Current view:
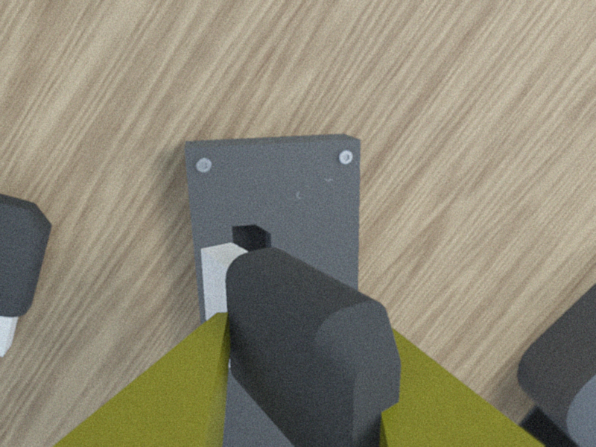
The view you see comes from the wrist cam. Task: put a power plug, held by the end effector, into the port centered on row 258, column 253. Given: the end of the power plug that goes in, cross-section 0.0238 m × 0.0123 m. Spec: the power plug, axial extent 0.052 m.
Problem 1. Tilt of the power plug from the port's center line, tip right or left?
Left
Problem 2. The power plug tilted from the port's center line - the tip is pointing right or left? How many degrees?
Left, 21 degrees
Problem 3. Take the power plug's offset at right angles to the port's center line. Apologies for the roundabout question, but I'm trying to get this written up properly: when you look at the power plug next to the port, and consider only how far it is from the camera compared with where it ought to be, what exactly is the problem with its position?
It's too close to the camera
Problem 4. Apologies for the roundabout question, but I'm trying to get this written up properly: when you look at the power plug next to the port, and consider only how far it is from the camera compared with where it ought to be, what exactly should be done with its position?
Move it farther from the camera
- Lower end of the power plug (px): (228, 290)
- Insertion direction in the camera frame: [-0.20, -0.28, 0.94]
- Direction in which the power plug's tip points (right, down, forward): [-0.55, -0.23, 0.81]
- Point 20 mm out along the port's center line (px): (260, 282)
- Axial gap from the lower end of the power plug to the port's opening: 46.5 mm
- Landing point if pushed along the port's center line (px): (219, 232)
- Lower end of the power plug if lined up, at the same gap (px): (274, 324)
